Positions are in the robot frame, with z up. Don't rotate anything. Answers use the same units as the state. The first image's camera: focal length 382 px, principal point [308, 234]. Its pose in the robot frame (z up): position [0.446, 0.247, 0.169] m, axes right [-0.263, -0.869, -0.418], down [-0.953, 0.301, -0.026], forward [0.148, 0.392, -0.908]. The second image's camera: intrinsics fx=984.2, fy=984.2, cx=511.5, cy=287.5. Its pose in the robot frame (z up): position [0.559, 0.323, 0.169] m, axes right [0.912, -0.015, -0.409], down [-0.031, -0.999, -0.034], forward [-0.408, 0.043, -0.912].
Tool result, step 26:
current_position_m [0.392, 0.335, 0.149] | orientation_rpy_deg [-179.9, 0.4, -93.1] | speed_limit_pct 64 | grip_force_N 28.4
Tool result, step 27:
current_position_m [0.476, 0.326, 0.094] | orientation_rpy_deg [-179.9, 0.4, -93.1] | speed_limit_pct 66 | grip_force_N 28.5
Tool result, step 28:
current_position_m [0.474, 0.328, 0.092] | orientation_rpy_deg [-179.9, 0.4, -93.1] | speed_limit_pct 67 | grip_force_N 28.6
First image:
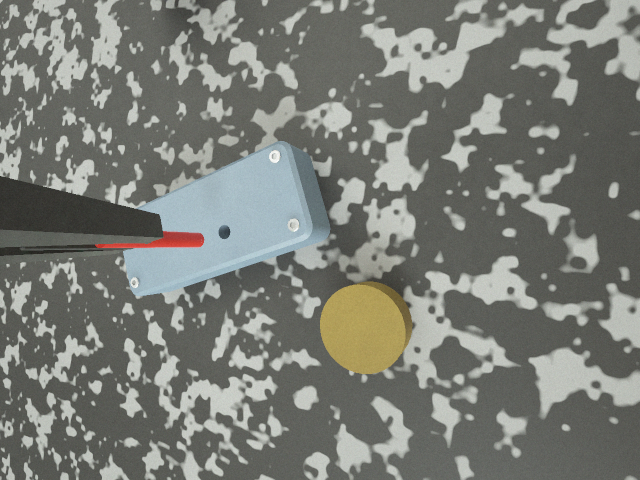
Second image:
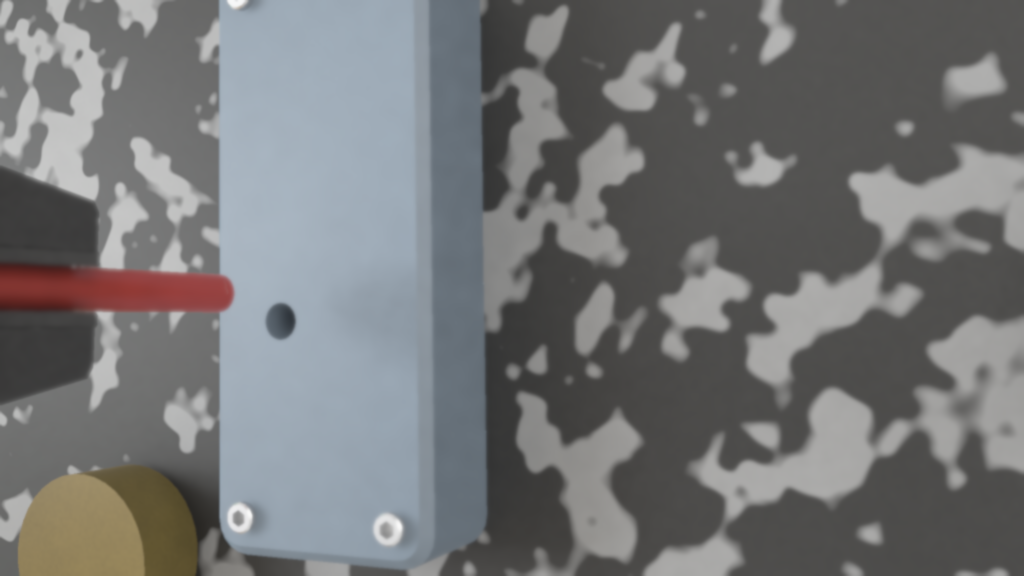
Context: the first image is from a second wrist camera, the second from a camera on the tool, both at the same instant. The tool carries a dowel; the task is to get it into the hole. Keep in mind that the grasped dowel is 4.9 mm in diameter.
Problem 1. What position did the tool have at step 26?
[0.392, 0.335, 0.149]
